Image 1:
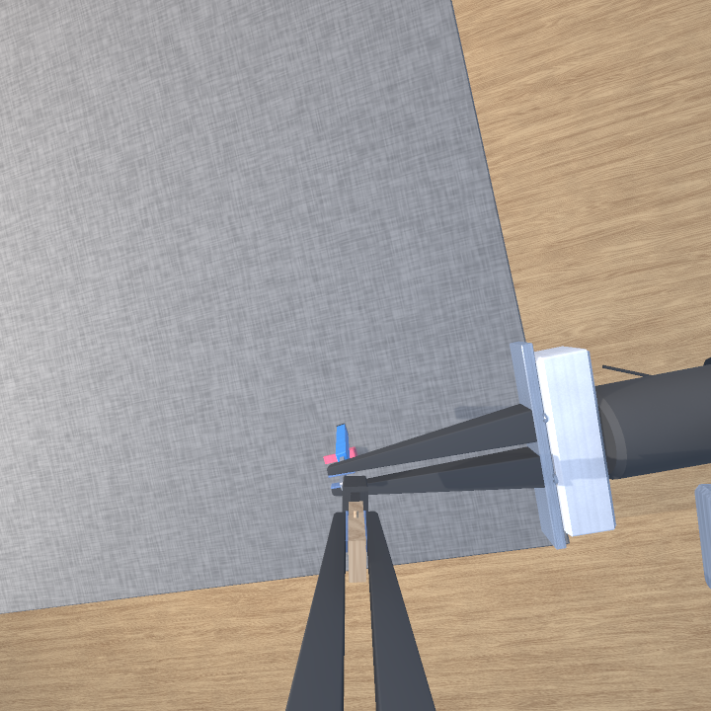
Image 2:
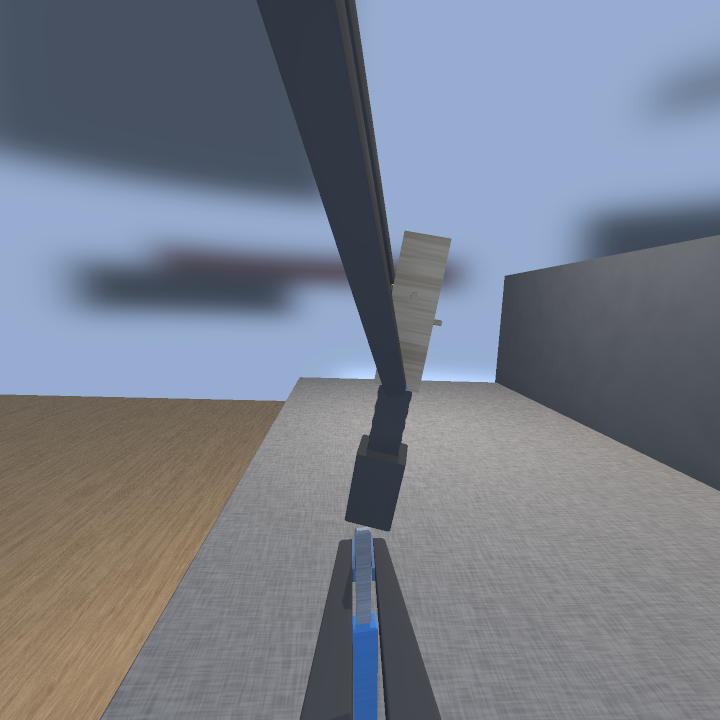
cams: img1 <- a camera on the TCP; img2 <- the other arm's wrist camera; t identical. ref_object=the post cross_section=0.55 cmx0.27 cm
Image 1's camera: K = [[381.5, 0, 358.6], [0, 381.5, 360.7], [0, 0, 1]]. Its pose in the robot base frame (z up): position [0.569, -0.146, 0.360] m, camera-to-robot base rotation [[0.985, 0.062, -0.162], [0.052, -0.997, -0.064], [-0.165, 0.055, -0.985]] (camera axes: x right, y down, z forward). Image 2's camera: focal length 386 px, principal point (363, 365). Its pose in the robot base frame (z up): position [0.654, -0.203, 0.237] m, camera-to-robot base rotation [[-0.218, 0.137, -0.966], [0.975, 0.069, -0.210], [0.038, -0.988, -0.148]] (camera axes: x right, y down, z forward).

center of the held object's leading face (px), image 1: (354, 490)
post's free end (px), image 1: (343, 487)
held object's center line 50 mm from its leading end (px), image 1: (355, 521)
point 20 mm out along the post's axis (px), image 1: (343, 503)
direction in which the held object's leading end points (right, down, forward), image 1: [-0.02, 0.10, 0.99]
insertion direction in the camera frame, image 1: [-0.05, -0.07, 1.00]
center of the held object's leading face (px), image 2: (369, 514)
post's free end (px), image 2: (362, 528)
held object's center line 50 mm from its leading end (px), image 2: (399, 372)
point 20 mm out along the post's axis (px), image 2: (361, 481)
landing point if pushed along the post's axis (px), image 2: (369, 542)
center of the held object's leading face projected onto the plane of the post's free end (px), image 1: (354, 481)
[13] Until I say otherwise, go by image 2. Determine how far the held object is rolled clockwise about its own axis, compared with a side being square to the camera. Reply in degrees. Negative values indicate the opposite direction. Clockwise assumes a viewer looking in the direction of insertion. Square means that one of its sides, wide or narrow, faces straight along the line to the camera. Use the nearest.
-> 0
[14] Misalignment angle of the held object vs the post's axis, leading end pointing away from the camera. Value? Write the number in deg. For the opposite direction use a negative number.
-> 0
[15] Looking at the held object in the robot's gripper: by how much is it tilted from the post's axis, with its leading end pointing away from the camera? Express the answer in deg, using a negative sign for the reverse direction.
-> 0
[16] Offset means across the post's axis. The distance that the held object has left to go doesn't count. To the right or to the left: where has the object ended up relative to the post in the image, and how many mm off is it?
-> To the right, 2.4 mm
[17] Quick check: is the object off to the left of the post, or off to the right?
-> It's off to the right.
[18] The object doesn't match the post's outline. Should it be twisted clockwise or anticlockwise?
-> anticlockwise
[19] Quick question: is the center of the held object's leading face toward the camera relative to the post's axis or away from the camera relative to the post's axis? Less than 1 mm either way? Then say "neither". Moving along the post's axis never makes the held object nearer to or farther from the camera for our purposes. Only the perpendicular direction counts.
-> toward
